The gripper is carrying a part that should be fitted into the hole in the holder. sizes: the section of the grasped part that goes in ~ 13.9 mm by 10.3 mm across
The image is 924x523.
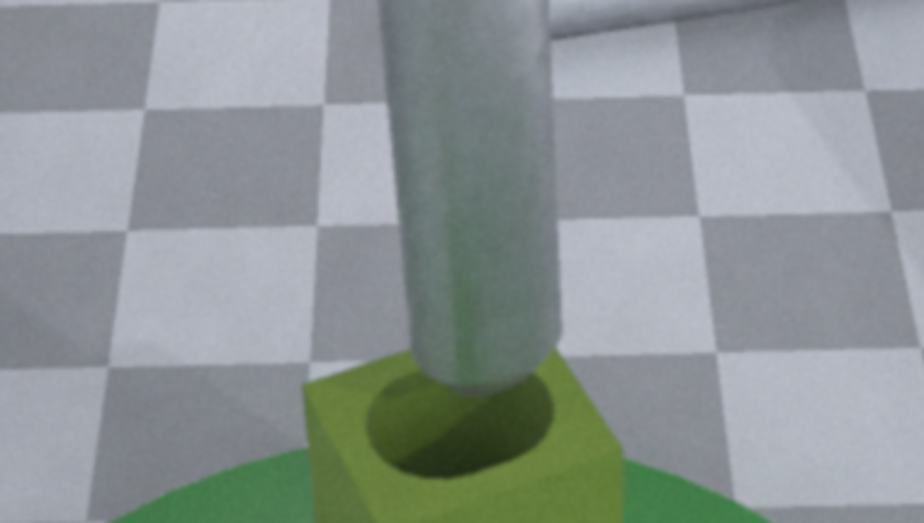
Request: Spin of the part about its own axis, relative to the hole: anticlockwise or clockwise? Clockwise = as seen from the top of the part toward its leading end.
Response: Anticlockwise

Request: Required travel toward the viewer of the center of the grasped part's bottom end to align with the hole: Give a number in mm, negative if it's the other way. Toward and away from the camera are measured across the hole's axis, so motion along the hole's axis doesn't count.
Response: 0

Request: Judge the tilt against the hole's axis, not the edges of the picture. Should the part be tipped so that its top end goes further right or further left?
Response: right

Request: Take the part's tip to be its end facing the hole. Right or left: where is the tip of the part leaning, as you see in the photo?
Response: right

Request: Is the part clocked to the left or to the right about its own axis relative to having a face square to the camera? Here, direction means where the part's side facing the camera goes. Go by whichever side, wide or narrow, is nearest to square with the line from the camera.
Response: Right

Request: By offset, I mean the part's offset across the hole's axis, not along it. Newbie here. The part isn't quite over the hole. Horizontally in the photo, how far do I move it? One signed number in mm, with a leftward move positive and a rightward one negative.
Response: +3 mm

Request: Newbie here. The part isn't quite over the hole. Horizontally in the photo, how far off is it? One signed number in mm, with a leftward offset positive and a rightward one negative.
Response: -3 mm

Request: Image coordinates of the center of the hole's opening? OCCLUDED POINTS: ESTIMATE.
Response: (460, 415)

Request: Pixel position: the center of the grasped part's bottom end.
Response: (488, 366)

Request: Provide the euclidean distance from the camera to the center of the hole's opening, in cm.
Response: 22.8 cm

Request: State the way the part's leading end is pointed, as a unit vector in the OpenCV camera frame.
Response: [0.06, 0.78, 0.63]

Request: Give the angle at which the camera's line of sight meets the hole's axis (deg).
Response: 44 degrees

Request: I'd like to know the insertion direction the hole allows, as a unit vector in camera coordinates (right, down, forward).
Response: [0.04, 0.79, 0.62]

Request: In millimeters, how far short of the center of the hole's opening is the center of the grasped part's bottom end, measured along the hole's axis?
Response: 6 mm

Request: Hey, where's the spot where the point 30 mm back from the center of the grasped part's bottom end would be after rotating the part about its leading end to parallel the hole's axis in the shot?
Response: (481, 107)
